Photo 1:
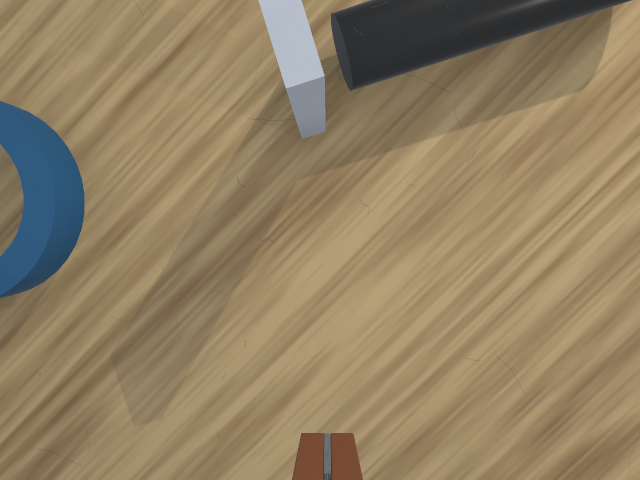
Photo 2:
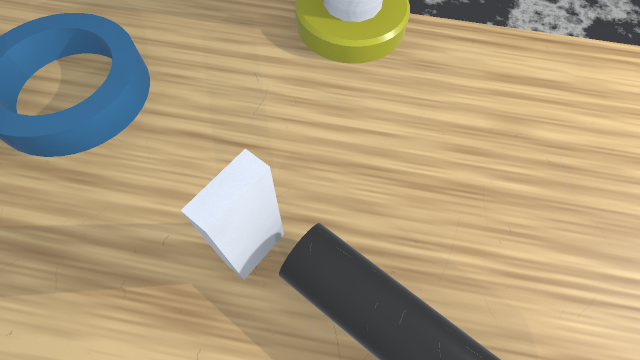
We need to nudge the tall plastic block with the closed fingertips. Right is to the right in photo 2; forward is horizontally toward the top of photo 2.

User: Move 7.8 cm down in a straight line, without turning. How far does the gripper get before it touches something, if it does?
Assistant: All the way
